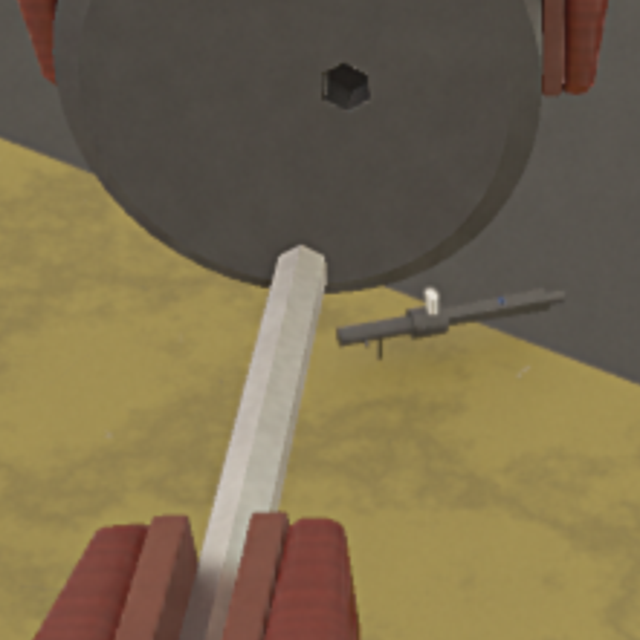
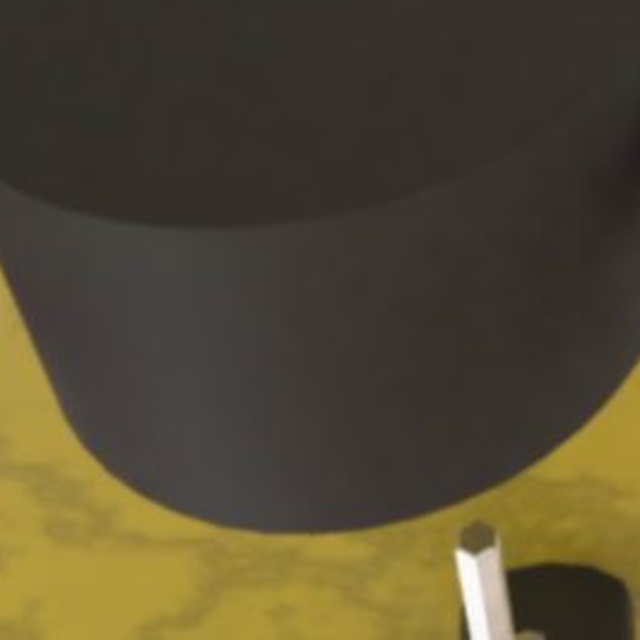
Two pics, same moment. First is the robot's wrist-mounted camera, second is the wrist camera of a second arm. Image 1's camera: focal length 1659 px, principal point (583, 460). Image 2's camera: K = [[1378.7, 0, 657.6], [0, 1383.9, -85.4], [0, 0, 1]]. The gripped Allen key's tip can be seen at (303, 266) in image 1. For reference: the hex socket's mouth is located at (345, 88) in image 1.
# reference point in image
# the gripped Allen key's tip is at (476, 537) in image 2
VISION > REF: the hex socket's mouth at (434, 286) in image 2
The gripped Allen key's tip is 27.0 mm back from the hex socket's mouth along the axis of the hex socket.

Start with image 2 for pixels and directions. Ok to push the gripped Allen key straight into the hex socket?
Yes. It's lined up and straight, so push it straight in.
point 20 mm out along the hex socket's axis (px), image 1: (315, 213)
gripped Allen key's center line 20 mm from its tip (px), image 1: (258, 455)
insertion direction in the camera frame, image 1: [-0.02, -0.60, 0.80]
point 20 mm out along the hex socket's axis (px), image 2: (466, 480)
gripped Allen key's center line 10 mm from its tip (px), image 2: (489, 612)
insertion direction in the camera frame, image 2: [-0.02, -0.82, -0.57]
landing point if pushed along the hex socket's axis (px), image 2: (434, 286)
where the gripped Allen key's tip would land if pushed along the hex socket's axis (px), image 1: (345, 87)
